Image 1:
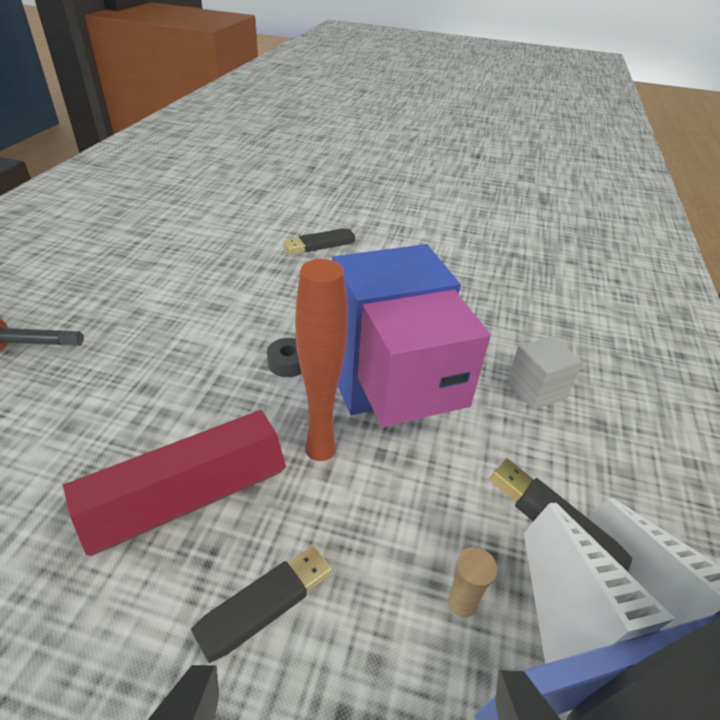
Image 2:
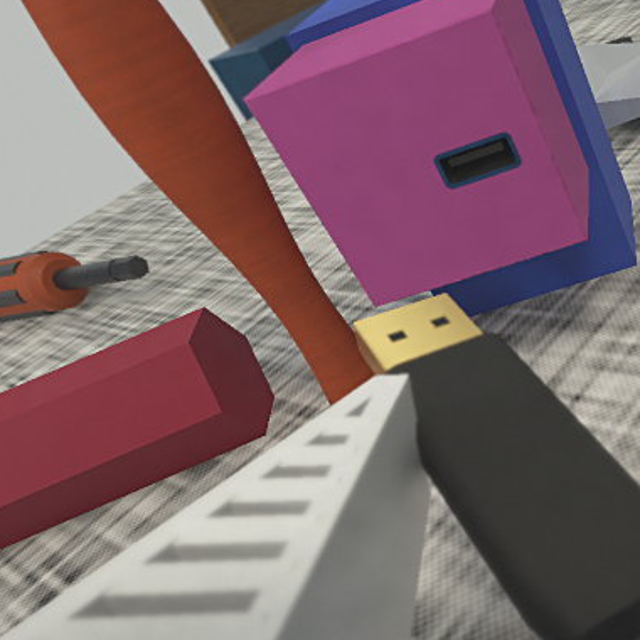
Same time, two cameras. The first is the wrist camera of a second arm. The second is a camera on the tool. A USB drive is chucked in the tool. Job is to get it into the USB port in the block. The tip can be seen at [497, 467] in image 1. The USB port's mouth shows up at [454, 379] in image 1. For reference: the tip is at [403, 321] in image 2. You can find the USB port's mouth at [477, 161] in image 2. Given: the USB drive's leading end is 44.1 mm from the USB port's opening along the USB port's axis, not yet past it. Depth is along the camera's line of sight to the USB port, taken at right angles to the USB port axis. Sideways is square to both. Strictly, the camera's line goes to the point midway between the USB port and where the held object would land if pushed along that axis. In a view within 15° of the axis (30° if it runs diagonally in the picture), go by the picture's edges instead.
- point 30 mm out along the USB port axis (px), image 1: [490, 433]
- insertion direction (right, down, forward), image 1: [-0.32, -0.64, 0.69]
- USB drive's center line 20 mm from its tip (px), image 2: [475, 411]
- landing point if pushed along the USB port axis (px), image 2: [454, 176]
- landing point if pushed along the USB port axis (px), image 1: [443, 384]

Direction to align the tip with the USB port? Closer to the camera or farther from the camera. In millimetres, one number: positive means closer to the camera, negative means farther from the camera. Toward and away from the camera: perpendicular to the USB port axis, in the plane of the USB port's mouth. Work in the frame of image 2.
4.2

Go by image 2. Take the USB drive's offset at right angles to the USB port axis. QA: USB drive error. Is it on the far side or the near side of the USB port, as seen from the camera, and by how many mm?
Far side, 4.2 mm

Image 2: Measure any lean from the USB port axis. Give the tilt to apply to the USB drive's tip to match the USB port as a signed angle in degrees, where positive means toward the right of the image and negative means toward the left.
+30.4°

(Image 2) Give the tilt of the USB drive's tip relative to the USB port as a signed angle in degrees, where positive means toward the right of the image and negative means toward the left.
-30.4°

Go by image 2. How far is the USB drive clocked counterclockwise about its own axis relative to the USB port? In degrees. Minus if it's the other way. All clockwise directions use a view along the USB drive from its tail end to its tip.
-19.0

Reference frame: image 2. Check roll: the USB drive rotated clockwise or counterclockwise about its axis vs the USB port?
clockwise

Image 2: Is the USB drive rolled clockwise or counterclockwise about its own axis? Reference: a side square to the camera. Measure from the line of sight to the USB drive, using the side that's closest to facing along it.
clockwise
